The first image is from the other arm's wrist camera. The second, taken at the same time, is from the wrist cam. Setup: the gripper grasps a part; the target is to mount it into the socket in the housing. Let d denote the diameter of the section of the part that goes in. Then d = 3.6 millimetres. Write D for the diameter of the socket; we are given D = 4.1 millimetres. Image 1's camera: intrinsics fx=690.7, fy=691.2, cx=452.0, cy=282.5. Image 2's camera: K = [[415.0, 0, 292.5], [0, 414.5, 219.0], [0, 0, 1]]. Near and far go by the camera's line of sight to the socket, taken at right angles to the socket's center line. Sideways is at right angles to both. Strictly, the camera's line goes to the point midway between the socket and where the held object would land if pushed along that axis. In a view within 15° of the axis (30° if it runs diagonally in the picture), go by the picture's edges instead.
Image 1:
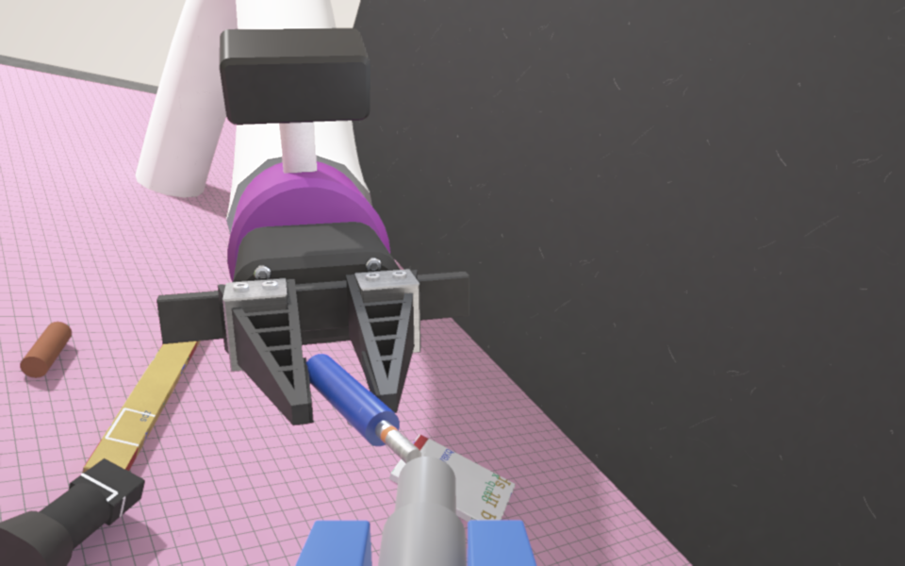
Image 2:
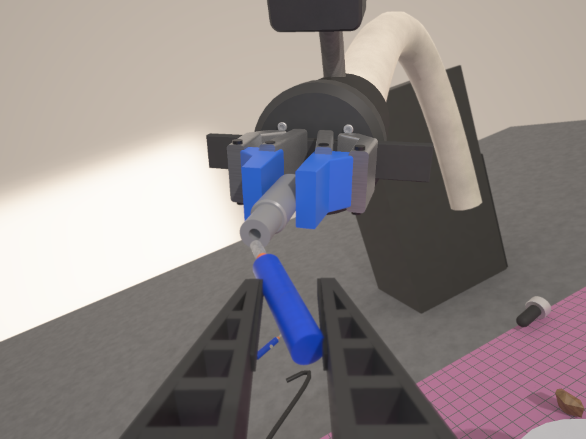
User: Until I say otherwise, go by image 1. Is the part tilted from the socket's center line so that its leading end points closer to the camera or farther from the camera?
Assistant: closer
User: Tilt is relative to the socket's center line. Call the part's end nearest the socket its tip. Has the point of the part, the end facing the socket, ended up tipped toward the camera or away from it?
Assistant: Toward the camera
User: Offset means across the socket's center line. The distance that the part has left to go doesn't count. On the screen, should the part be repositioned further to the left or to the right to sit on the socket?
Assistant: It should be repositioned further to the right.
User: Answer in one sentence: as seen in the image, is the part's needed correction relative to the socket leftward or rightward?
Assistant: Its needed correction is rightward.
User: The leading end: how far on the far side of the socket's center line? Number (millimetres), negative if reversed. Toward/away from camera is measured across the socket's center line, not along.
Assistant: 0.3
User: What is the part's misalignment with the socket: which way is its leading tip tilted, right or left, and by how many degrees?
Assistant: Right, 32.2 degrees
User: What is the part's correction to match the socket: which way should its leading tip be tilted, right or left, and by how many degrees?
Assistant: Left, 32.2 degrees
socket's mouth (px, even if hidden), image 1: [427, 480]
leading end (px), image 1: [413, 457]
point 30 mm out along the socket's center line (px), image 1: [431, 397]
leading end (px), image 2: [255, 245]
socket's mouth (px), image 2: [254, 234]
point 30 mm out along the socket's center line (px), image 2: [215, 283]
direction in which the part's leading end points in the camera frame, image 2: [-0.31, -0.40, 0.86]
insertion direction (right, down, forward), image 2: [0.25, -0.38, 0.89]
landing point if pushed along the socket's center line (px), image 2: [263, 235]
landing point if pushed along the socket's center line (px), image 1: [411, 481]
